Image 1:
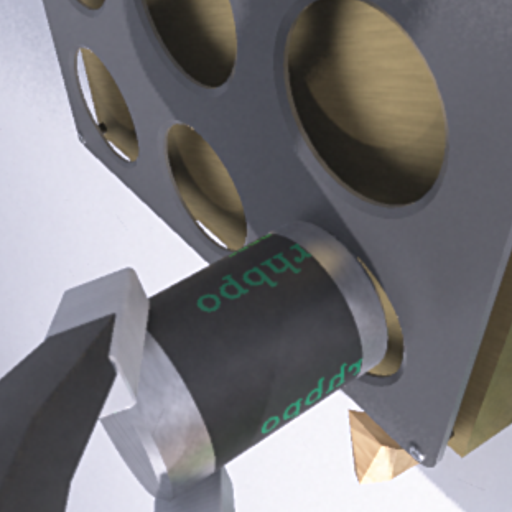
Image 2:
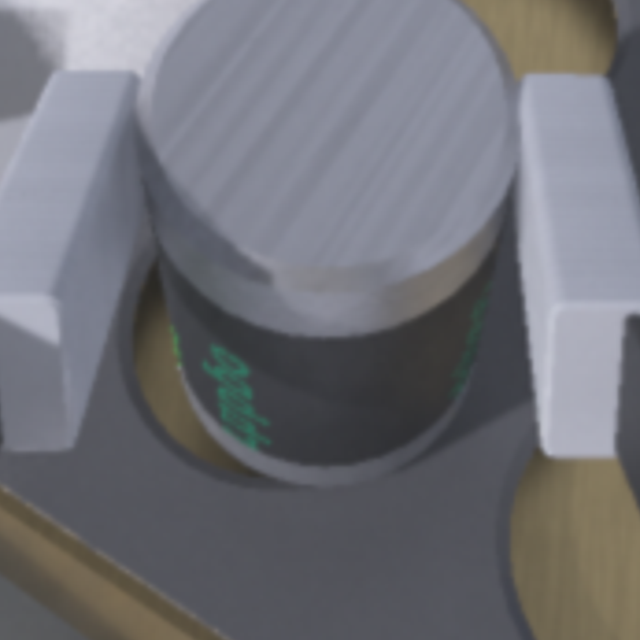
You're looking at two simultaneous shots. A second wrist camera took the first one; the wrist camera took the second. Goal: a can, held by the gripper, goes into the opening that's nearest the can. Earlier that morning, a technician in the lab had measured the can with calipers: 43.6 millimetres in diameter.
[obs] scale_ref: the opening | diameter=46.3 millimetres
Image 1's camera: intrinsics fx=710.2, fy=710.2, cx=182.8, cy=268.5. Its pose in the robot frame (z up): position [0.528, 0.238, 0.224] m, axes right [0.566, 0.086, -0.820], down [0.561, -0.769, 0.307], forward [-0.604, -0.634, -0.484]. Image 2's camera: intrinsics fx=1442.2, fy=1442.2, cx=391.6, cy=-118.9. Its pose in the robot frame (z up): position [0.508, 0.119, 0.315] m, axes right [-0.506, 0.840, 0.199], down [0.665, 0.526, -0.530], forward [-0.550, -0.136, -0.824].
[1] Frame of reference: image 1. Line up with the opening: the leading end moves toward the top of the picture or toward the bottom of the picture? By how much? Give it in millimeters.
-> down, 3.8 mm
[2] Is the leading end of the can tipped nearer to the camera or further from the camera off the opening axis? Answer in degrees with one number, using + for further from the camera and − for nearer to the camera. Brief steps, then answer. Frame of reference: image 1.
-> If it were straight, the can would be seen about 62° from end-on
It's seen about 61° from end-on
Its back end leans 62 - 61 = 1° nearer to the camera, so its leading end points further from the camera
Answer: 1
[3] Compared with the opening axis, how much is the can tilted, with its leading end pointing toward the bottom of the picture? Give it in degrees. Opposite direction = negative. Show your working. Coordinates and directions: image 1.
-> Leading end at (332, 292)
50 mm back along its center line: (174, 386)
If it were straight, that would be at (177, 393)
The difference has a component of 7.1 px toward the top of the picture
At about 4.18 px/mm, that's 7.1 / 4.18 = 1.7 mm
Its back end leans asin(1.7 / 50) = 2° that way, so its leading end points toward the bottom of the picture
Answer: 2
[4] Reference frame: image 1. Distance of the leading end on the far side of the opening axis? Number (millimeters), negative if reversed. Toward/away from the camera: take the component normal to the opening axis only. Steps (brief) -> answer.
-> Image 1: leading end at (332, 292), opening at (335, 307)
Image 2: leading end at (327, 336), opening at (285, 316)
Let g be the gap along the axis, d the offset away from image 1's camera, and s the offset downward in image 1
s ≈ -3.8 mm
In image 1 it looks -1.4 mm out along the axis: 0.89 g + 0.46 d = -1.4
In image 2 it looks -3.9 mm out along the axis: 0.39 g + 0.87 d - 0.29 s = -3.9
Solving: g = 1.8 mm, d = -6.6 mm
Answer: -6.6
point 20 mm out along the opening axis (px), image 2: (277, 258)
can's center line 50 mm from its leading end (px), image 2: (329, 172)
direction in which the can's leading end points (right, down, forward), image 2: [-0.04, 0.64, 0.77]
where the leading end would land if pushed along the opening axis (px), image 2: (328, 341)
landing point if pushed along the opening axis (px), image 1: (337, 289)
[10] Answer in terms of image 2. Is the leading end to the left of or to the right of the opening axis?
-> right
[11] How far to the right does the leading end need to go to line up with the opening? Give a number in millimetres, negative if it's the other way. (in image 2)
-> -5.8
